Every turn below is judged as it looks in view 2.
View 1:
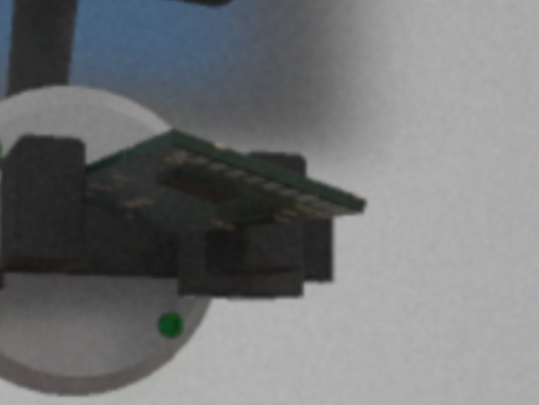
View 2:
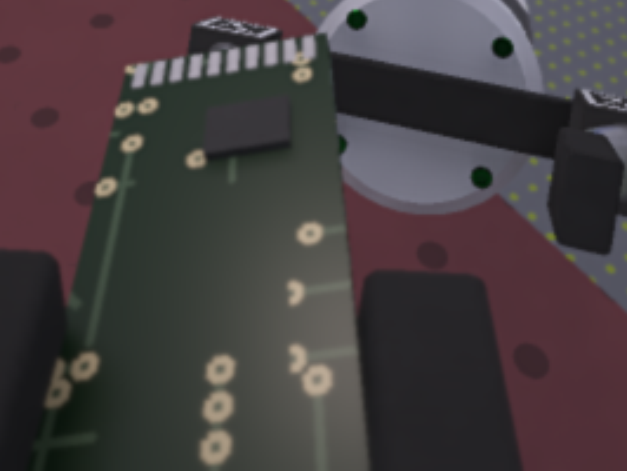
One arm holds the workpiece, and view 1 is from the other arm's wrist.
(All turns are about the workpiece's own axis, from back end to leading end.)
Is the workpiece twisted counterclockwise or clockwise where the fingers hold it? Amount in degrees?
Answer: 14.4 degrees counterclockwise
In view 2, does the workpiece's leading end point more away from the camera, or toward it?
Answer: away
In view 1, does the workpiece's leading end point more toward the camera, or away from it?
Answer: toward
